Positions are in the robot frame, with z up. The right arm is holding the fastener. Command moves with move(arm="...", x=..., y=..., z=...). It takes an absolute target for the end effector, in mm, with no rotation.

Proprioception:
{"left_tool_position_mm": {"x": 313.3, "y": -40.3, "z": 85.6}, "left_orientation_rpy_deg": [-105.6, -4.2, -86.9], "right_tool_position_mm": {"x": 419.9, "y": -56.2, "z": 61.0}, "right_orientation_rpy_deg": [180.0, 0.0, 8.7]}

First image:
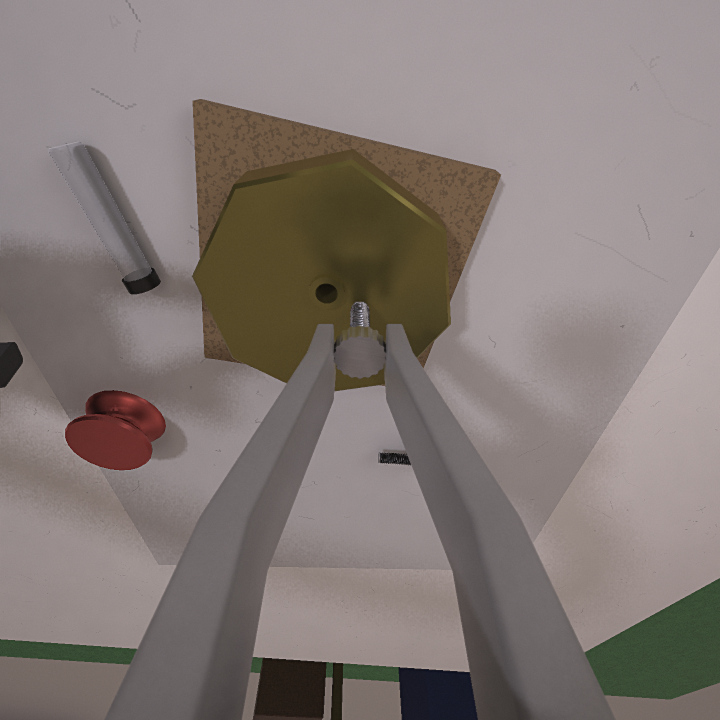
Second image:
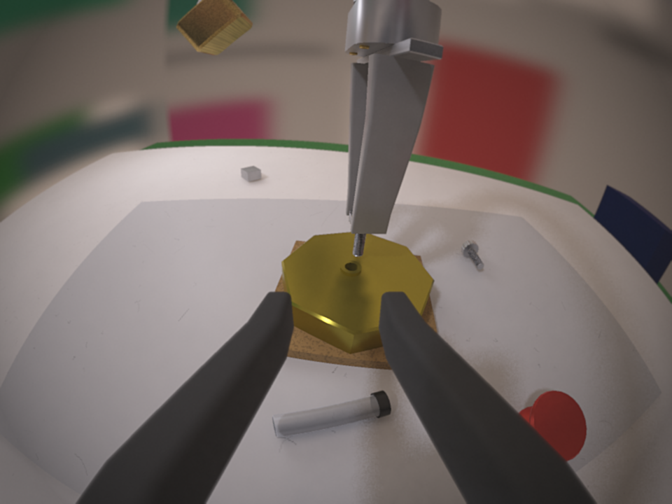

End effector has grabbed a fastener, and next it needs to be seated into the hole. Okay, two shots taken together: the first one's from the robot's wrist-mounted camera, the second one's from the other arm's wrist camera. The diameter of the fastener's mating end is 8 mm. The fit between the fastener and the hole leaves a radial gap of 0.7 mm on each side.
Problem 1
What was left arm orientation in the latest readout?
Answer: [-105.6, -4.2, -86.9]
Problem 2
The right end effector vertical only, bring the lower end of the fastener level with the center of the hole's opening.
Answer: move(arm="right", x=419.9, y=-56.2, z=59.9)
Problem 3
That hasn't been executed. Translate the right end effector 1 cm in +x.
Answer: move(arm="right", x=429.9, y=-56.2, z=61.0)
